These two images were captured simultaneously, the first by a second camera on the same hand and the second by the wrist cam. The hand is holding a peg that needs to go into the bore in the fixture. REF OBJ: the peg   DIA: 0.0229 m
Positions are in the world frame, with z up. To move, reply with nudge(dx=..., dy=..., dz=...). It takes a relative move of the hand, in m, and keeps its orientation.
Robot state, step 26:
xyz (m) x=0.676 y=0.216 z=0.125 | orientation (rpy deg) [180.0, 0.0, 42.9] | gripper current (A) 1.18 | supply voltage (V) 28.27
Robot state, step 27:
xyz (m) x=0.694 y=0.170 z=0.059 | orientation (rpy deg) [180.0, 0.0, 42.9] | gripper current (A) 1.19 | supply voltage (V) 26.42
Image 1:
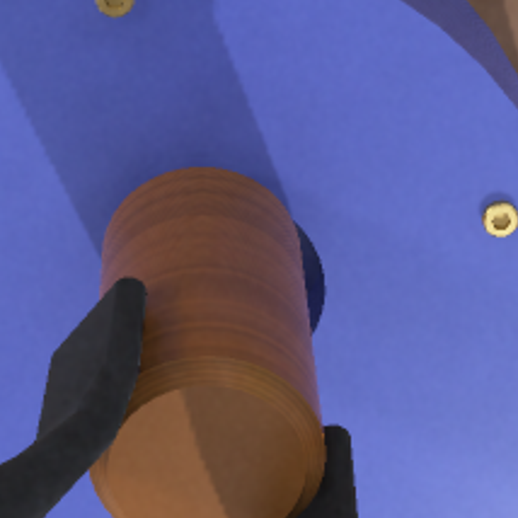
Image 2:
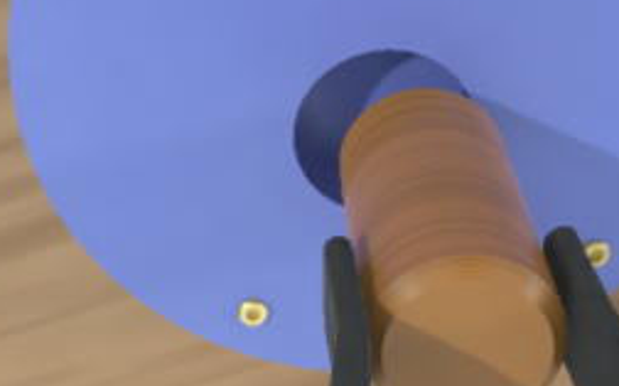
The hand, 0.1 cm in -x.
nudge(dx=-0.001, dy=0.000, dz=0.000)
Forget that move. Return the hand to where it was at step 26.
nudge(dx=-0.018, dy=0.046, dz=0.066)
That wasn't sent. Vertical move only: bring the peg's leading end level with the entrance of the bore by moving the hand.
nudge(dx=0.000, dy=0.000, dz=-0.001)
